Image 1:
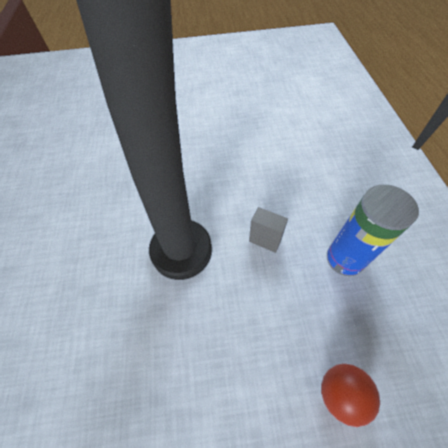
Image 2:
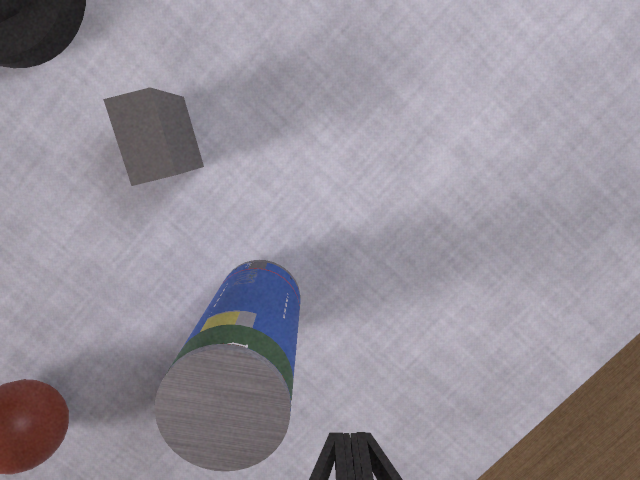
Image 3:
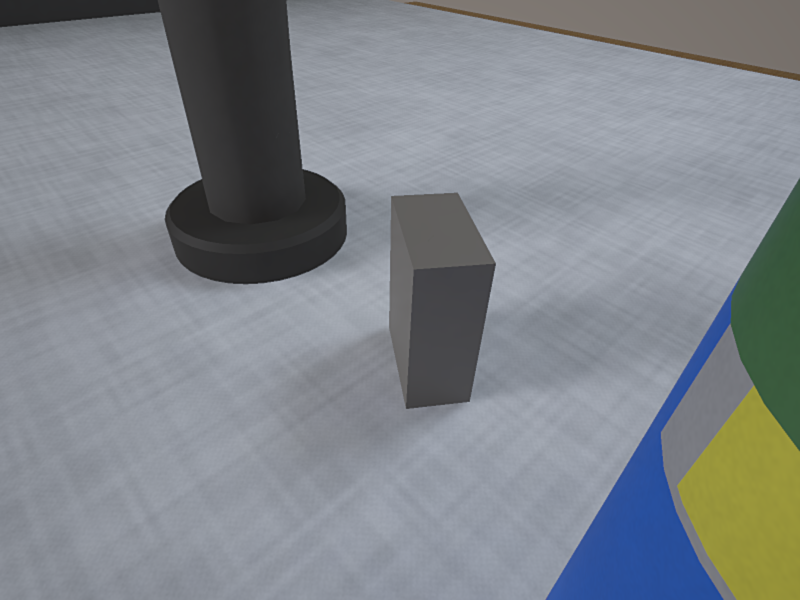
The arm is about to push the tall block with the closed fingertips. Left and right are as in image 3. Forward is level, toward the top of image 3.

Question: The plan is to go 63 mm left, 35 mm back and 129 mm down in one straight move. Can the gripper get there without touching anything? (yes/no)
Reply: no
